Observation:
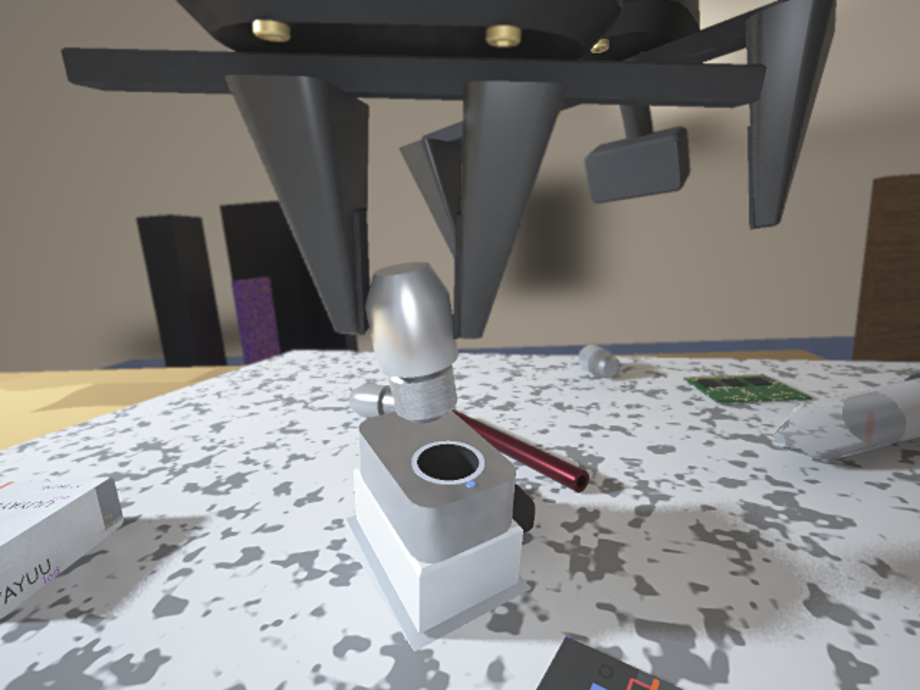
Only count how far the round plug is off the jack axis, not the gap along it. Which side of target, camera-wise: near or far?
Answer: Far.

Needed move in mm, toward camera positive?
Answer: 2 mm

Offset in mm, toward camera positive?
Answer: -2 mm

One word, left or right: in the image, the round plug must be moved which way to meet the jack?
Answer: right

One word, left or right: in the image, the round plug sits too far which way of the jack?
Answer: left

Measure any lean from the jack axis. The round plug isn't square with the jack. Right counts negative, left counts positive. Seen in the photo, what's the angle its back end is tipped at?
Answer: 9°

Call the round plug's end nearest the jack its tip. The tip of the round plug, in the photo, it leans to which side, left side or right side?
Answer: right

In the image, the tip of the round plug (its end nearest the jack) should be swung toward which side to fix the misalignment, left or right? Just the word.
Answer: left
